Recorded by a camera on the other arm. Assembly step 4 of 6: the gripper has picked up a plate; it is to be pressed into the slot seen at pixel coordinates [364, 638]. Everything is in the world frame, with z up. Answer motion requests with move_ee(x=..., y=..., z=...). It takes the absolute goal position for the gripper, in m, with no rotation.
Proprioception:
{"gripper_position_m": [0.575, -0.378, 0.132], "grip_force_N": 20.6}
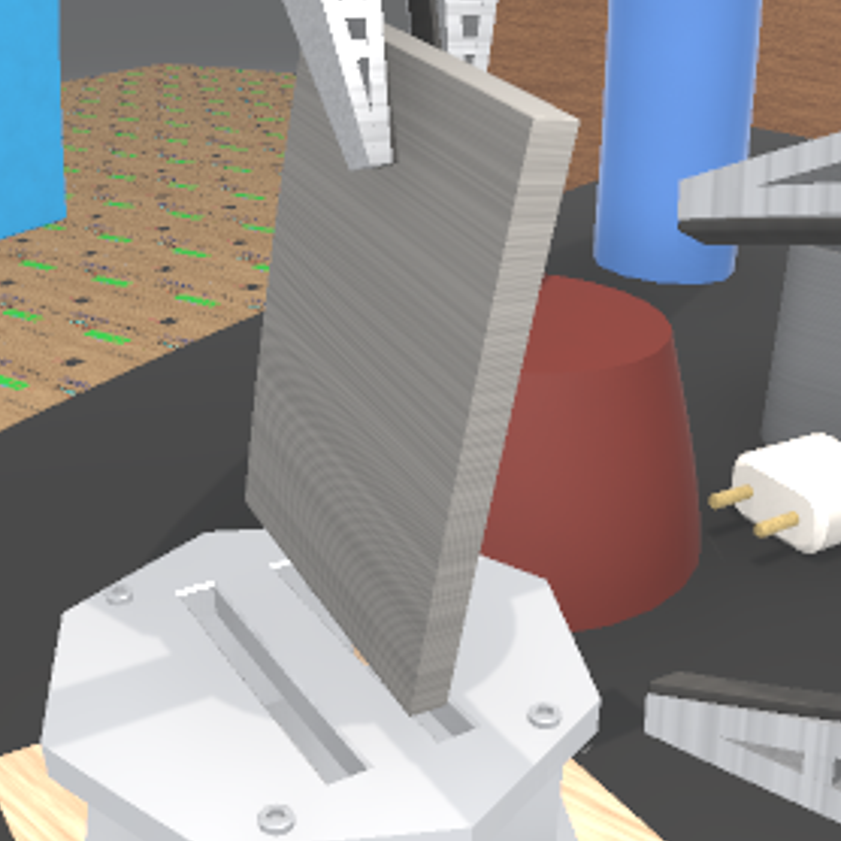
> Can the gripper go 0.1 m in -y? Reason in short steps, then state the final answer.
Now at [0.575, -0.378, 0.132]
Move by [0.000, -0.100, 0.000]
x: 0.575 + 0.000 = 0.575
y: -0.378 - 0.100 = -0.478
z: 0.132 + 0.000 = 0.132
Final answer: move_ee(x=0.575, y=-0.478, z=0.132)
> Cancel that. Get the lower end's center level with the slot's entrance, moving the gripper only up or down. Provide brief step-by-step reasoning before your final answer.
Now at [0.575, -0.378, 0.132]
Move by [0.000, 0.000, -0.012]
x: 0.575 + 0.000 = 0.575
y: -0.378 + 0.000 = -0.378
z: 0.132 - 0.012 = 0.120
Final answer: move_ee(x=0.575, y=-0.378, z=0.120)
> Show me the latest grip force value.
20.6 N
